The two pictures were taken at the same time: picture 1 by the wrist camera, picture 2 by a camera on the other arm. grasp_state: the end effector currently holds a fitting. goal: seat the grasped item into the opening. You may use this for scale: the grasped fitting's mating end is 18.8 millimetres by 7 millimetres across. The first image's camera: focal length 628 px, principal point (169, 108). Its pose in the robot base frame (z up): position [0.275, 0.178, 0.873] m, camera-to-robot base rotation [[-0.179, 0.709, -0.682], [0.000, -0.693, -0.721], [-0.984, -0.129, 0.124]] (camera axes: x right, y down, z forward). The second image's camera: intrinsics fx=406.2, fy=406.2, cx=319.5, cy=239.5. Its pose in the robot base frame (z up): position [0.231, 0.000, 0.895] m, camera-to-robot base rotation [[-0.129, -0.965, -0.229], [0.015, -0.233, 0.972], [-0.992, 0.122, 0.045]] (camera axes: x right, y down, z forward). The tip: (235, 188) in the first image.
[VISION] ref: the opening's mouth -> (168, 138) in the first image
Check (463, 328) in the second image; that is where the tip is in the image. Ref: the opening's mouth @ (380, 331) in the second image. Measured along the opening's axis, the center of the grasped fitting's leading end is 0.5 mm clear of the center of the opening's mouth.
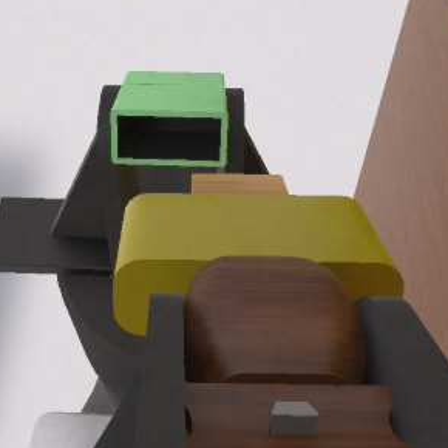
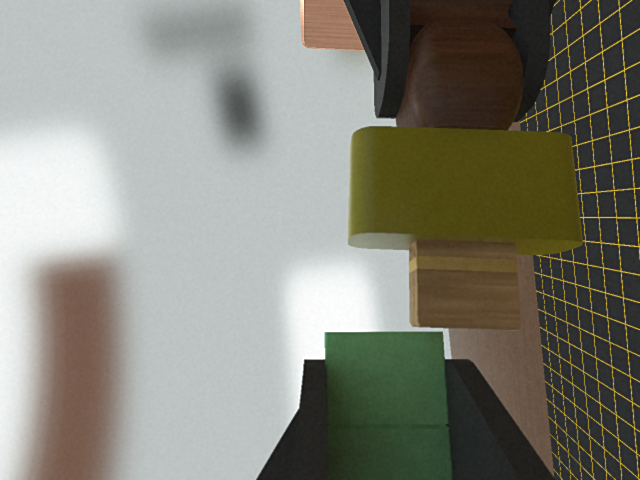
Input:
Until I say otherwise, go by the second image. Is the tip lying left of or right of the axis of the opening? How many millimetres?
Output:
16.3 mm right
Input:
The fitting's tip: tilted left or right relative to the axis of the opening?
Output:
left
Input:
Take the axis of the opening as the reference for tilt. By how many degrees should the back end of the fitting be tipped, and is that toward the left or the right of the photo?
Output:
2°, toward the left.
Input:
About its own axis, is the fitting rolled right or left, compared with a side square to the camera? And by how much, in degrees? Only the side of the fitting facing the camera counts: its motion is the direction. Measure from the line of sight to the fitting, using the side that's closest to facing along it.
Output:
19 deg right
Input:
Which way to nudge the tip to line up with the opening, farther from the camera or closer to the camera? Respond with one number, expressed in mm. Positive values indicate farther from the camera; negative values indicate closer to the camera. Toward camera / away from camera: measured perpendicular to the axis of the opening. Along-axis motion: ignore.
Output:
7.1
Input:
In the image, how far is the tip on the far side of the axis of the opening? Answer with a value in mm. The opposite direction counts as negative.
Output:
-7.1
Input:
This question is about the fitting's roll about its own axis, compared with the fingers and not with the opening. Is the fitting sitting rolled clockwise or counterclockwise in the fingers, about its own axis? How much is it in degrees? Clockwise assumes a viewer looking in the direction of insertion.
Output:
0 deg
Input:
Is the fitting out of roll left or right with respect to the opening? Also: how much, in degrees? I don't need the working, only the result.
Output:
0 deg
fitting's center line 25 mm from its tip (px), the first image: (248, 253)
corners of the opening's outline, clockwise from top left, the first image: (116, 115), (221, 117), (219, 161), (117, 158)
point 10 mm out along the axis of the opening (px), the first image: (166, 158)
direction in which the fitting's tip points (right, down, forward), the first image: [0.01, -0.33, 0.94]
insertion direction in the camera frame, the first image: [0.05, -0.33, 0.94]
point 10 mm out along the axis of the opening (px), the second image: (378, 285)
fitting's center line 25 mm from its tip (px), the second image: (458, 203)
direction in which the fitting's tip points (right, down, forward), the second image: [-0.04, 0.97, -0.23]
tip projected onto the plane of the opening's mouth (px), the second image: (463, 331)
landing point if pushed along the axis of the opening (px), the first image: (235, 187)
